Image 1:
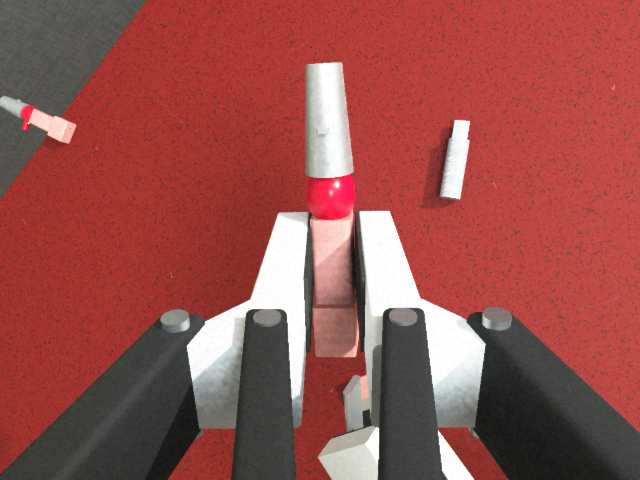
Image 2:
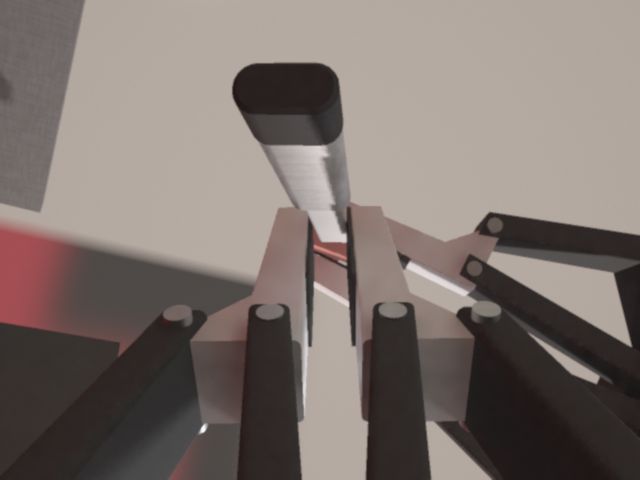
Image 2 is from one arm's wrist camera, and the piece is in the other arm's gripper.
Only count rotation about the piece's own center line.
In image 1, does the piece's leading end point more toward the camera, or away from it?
away
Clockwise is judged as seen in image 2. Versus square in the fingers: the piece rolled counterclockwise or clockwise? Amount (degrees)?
counterclockwise, 7°
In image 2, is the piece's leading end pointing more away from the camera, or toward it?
toward
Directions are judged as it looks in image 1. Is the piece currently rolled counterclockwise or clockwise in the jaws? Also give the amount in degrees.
clockwise, 7°
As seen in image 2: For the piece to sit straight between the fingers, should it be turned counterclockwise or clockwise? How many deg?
clockwise, 7°
